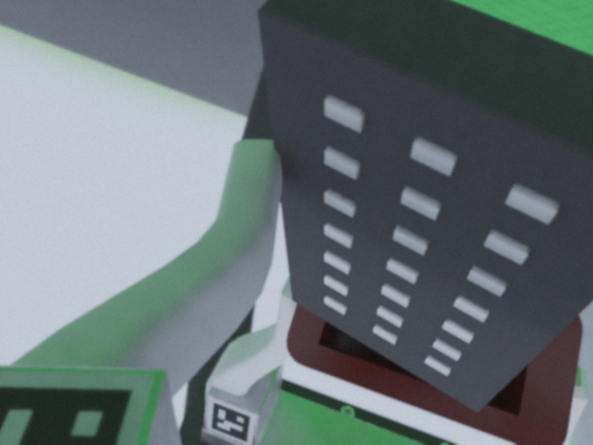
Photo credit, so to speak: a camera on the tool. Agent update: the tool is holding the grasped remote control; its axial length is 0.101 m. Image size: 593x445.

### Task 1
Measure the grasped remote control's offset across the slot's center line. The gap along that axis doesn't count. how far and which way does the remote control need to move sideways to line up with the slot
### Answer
7 mm right
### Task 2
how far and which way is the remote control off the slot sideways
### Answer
7 mm left
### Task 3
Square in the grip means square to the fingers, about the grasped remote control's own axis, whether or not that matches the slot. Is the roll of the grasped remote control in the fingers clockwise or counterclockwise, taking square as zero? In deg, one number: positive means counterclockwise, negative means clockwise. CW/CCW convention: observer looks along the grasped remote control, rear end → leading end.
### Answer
-29
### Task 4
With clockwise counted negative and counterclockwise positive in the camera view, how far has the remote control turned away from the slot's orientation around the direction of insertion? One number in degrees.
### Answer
-11°
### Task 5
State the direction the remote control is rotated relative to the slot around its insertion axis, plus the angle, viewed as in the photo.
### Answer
clockwise, 11°
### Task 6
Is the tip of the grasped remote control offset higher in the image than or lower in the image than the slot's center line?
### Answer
Higher
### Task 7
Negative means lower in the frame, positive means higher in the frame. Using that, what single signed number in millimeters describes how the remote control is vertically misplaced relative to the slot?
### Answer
+4 mm
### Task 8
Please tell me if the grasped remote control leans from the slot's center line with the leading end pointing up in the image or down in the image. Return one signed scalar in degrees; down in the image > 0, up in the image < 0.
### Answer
+14
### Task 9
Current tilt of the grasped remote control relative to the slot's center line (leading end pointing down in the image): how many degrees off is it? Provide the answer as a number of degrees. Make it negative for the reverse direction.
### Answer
+14
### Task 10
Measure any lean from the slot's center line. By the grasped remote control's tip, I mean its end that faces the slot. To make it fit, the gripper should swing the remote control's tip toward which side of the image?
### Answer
Right
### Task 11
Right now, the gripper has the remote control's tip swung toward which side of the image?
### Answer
Left
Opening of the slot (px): (422, 348)
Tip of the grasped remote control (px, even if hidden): (392, 328)
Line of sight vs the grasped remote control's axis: 17 deg
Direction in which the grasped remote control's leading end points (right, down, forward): [-0.01, 0.63, 0.78]
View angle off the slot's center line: 3 deg
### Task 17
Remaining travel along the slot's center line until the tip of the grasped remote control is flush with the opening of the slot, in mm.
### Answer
Hard to tell when looking along the axis: roughly 0 to 11 mm. A side view would help.
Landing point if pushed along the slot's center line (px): (392, 329)
